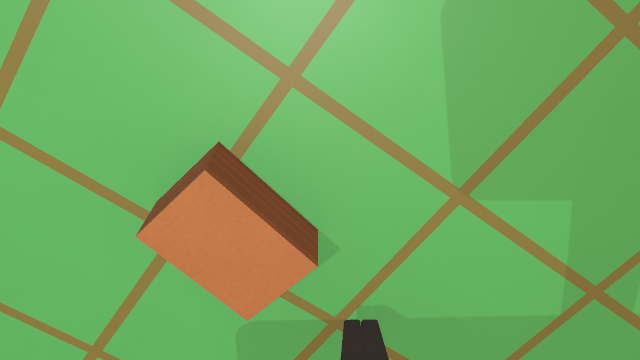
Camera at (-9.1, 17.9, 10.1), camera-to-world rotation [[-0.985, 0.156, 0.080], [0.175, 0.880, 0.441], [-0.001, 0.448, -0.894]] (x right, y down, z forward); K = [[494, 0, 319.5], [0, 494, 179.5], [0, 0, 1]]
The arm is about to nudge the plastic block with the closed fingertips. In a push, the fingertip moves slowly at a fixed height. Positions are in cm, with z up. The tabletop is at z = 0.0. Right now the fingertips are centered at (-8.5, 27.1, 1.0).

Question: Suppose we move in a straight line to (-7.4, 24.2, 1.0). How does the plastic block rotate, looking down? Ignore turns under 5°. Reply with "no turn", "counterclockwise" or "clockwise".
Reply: counterclockwise

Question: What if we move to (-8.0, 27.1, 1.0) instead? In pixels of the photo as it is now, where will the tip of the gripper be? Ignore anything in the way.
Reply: (339, 347)
